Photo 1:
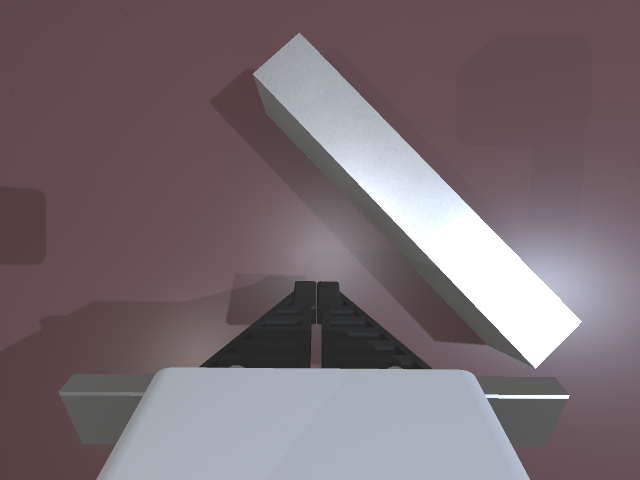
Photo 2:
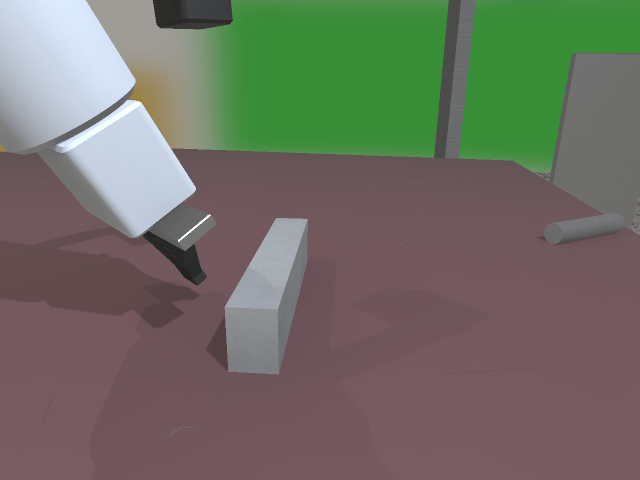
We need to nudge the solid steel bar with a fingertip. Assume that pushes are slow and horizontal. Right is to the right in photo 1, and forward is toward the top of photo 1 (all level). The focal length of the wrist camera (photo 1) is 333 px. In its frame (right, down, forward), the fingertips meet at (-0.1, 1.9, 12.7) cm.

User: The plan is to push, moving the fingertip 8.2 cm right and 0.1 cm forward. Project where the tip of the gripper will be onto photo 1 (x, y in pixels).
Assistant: (530, 287)

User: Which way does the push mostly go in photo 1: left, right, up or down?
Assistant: right

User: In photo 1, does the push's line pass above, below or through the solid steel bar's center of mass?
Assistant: Below it

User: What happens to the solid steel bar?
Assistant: It slides, and turns counterclockwise by about 20° (seen from above).
